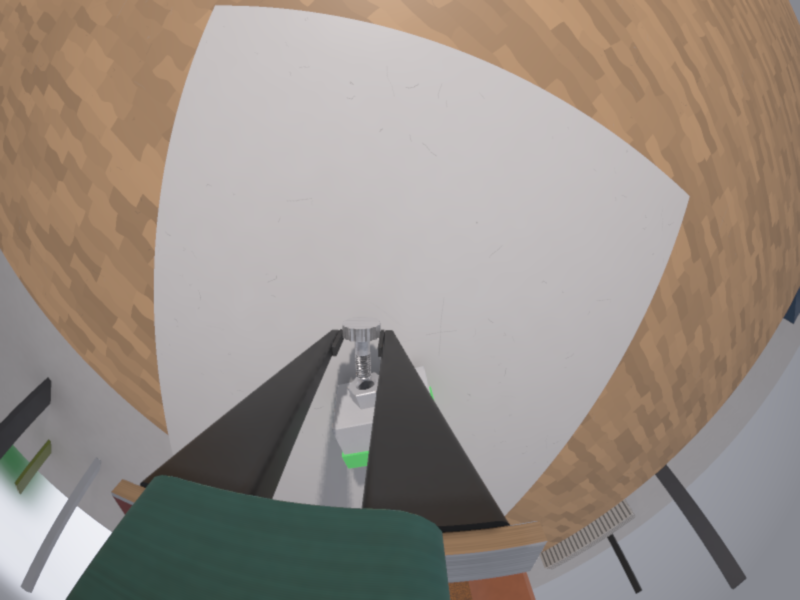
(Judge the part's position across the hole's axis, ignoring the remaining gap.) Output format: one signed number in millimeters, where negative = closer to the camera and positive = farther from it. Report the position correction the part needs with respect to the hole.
5.4
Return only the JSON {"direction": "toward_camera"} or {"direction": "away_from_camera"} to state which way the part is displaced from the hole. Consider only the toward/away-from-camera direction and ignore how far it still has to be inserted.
{"direction": "toward_camera"}
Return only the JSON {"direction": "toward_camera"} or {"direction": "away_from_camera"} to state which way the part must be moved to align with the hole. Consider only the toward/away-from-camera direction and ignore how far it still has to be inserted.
{"direction": "away_from_camera"}
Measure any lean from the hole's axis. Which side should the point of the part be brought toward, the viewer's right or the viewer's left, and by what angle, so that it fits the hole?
The viewer's right, 15°
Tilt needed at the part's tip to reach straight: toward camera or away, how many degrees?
Away, 4°
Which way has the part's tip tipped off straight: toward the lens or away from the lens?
Toward the lens, by 4°.
